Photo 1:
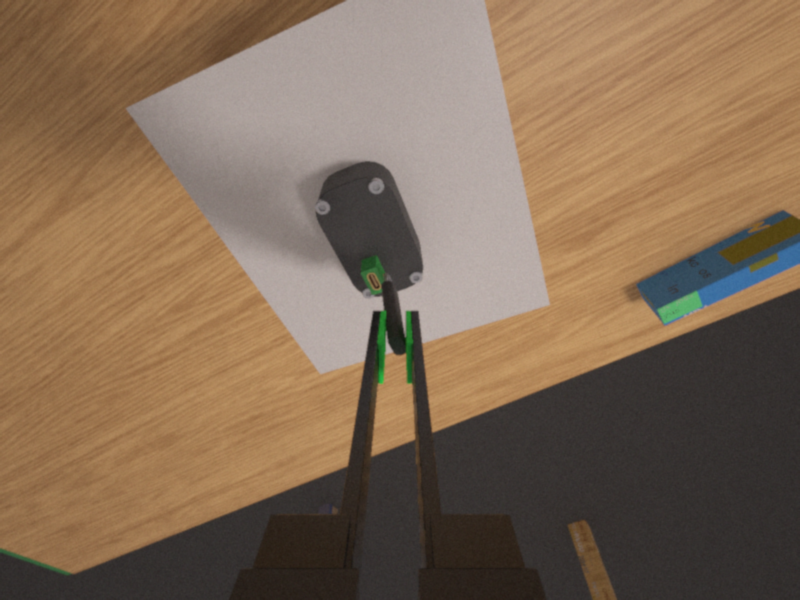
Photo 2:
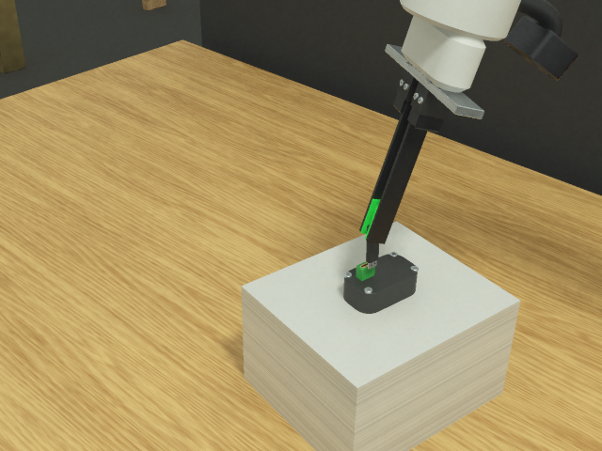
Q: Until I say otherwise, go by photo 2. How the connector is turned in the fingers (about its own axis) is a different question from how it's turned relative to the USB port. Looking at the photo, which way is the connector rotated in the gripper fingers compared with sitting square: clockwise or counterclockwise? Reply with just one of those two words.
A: counterclockwise
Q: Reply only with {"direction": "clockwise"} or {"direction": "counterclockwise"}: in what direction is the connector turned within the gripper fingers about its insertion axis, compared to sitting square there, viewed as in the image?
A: {"direction": "counterclockwise"}
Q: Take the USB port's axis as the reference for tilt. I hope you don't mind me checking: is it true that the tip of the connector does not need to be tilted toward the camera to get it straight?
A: No
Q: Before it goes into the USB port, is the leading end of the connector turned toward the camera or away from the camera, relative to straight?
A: away
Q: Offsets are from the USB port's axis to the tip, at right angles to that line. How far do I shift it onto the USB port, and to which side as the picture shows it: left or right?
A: 4.8 mm to the left
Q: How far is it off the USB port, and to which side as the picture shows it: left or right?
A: 4.8 mm to the right
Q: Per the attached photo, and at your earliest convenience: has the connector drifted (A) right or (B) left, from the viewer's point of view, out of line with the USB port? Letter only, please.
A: A
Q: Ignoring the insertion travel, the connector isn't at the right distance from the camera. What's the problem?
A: It's too close to the camera.
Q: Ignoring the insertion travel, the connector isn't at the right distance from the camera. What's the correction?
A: Move it farther from the camera.
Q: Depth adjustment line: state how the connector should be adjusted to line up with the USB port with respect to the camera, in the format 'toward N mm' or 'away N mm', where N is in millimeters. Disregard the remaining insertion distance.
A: away 4.8 mm
